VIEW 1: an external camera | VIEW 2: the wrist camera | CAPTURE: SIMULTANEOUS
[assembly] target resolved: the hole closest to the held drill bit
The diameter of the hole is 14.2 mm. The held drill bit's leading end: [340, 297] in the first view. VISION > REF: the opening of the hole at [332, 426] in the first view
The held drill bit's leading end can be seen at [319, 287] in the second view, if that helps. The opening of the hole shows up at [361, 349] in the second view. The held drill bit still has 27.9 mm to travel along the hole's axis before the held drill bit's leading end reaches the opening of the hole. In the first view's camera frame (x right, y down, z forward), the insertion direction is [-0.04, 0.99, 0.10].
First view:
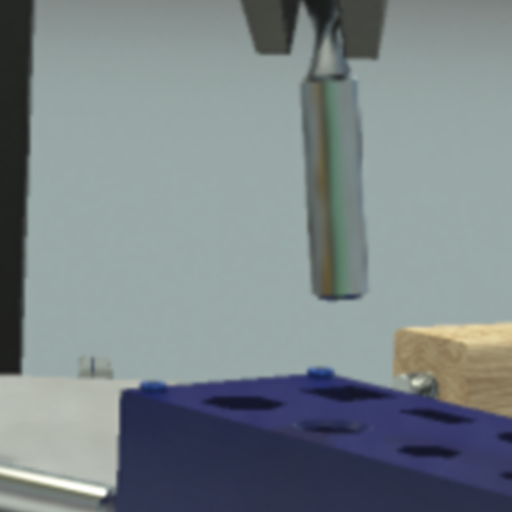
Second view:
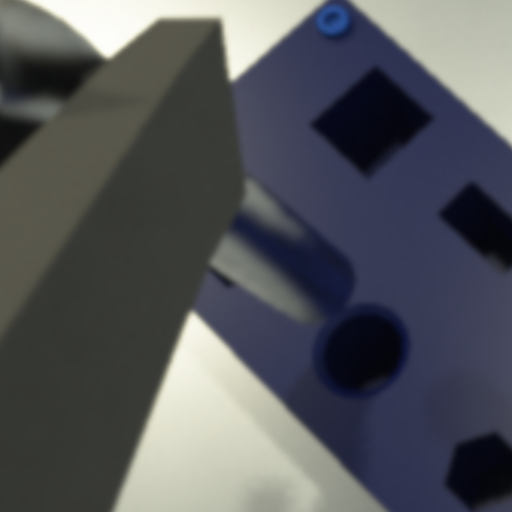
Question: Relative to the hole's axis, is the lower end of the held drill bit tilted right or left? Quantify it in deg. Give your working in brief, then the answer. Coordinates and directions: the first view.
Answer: Lower end at [340, 297]
50 mm back along its center line: [328, 68]
If it were straight, that would be at [351, 68]
The difference has a component of 22.6 px left
At about 4.65 px/mm, that's 22.6 / 4.65 = 4.9 mm
Its tail end leans asin(4.9 / 50) = 6° that way, so its lower end points right
Answer: 6° right

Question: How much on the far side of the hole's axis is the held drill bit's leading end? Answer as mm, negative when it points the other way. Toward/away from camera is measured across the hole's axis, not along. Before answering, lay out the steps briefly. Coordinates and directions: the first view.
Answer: The first view: lower end at [340, 297], hole at [332, 426]
The second view: lower end at [319, 287], hole at [361, 349]
Let g be the gap along the axis, d the offset away from the first view's camera, and s the offset to the right in the first view
s ≈ 0.6 mm
In the first view it looks 28.0 mm out along the axis: 0.98 g + 0.18 d = 28.0
In the second view it looks -2.4 mm across the axis (down is positive): -0.65 d - 0.76 s = -2.4
Solving: g = 28.0 mm, d = 3.0 mm
Answer: +3.0
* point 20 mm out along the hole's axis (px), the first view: [336, 335]
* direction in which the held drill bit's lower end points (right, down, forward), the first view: [0.06, 1.00, 0.08]
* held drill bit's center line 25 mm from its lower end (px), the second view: [253, 237]
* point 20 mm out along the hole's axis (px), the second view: [329, 319]
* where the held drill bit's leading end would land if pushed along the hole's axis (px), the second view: [363, 332]
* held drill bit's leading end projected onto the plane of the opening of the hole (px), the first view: [335, 424]

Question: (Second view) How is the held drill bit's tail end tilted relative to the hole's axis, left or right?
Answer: left

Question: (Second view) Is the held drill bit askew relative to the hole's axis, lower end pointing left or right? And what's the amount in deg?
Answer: 6° right
